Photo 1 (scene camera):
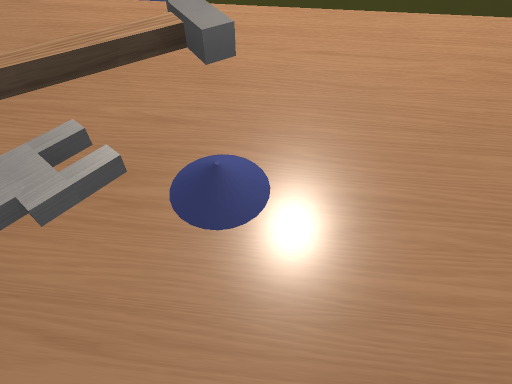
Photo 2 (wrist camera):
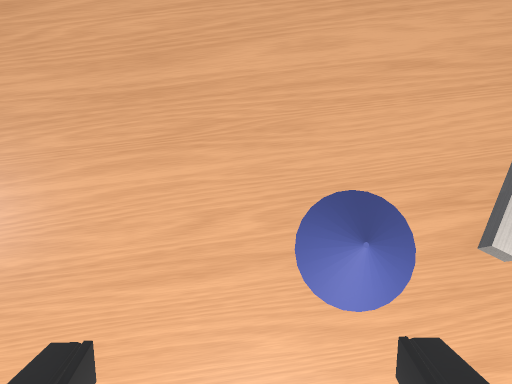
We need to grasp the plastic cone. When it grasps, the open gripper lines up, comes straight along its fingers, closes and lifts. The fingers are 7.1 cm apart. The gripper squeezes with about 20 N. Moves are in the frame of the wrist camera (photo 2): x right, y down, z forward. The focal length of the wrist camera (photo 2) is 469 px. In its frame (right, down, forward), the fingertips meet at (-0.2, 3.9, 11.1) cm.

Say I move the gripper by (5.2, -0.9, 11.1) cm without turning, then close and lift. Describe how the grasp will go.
It slips out of the fingers as they lift.

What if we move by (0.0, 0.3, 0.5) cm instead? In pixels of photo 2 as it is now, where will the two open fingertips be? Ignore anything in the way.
(102, 364) and (390, 360)

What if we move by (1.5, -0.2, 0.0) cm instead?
(159, 353) and (459, 349)
